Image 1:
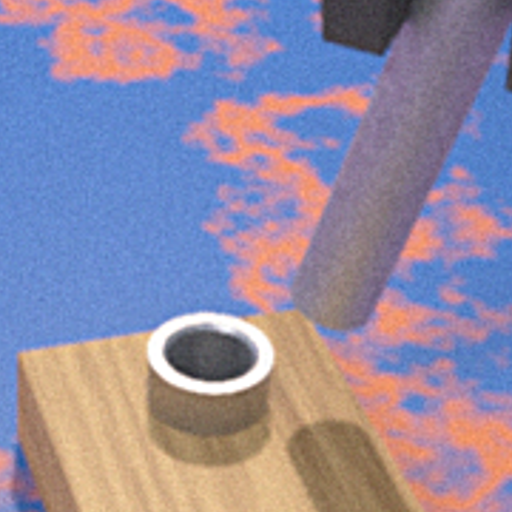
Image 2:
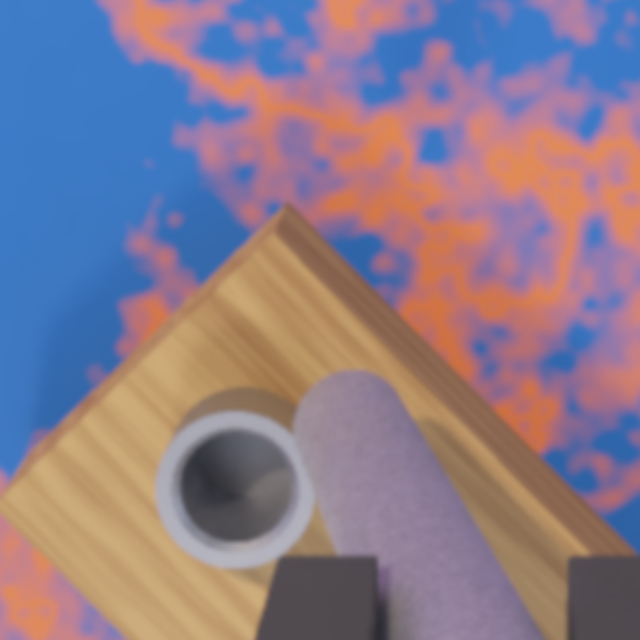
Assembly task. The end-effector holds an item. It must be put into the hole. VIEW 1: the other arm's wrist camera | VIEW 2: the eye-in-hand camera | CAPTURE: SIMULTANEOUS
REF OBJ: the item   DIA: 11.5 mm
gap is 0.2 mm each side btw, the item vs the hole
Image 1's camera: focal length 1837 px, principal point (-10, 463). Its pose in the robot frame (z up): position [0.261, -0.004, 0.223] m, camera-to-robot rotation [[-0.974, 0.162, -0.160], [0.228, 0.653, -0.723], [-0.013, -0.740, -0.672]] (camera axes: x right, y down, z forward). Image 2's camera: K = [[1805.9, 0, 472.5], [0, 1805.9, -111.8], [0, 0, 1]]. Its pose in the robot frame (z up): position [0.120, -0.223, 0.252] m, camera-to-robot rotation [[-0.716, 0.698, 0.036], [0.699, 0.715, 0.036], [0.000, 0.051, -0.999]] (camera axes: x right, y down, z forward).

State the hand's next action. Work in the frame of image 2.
Swing the item's back end 12.4° left and 4.2° to the far side, pivoting on its tip. Shift the item 9.7 mm left and 12.5 mm to the far side. Then slide it straight in.
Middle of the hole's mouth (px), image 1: (210, 352)
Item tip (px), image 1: (330, 300)
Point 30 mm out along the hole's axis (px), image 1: (226, 165)
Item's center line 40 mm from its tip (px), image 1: (440, 57)
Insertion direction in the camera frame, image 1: [0.01, 0.74, 0.67]
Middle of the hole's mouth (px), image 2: (235, 490)
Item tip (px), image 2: (350, 426)
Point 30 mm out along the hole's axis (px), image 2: (190, 620)
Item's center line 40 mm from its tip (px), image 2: (430, 591)
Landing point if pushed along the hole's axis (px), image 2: (354, 401)
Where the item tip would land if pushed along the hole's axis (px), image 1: (324, 343)
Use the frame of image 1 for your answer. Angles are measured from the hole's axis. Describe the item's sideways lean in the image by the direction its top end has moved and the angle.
Right, 12.5°
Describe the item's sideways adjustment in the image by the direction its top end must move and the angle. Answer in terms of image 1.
Left, 12.5°
